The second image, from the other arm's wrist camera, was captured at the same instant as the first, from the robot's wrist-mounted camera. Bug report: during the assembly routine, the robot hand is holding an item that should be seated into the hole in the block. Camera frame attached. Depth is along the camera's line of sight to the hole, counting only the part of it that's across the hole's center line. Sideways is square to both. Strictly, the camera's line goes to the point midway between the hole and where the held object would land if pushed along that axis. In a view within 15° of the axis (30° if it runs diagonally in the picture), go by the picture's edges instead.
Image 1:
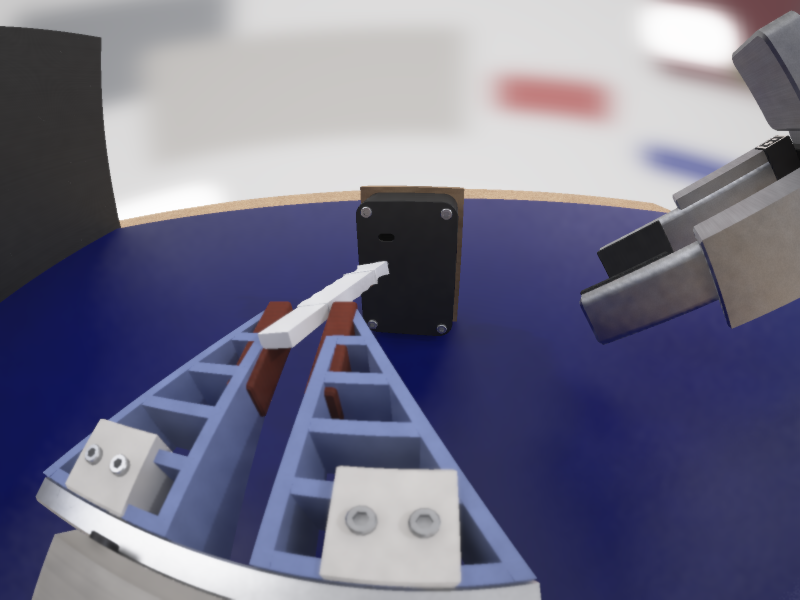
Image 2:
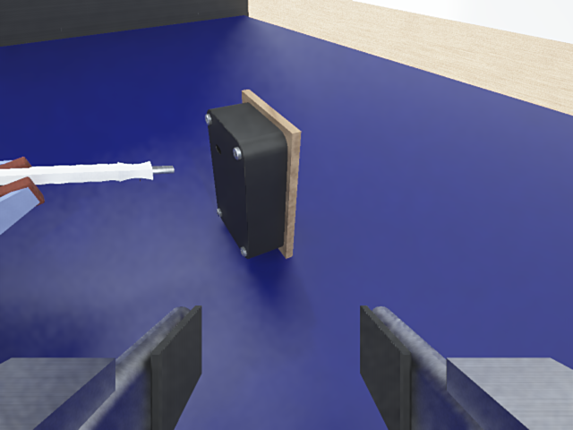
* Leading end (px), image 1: (381, 264)
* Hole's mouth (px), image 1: (386, 237)
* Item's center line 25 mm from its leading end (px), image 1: (359, 279)
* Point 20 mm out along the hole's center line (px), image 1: (377, 251)
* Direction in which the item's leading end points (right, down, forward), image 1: [0.26, -0.31, 0.92]
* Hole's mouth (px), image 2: (218, 149)
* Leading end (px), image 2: (173, 169)
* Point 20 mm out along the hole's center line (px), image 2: (179, 158)
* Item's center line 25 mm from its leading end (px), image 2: (116, 171)
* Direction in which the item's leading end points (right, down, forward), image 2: [0.91, -0.10, 0.40]
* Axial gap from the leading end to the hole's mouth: 24.4 mm
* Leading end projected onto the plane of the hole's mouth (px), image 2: (220, 158)
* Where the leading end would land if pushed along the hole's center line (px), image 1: (391, 245)
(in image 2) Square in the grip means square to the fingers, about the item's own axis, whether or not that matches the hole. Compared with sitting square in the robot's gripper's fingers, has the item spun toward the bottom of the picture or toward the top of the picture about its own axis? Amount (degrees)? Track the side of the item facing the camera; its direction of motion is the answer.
11° up
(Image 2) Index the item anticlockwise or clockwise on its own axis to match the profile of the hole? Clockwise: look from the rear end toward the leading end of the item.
Clockwise
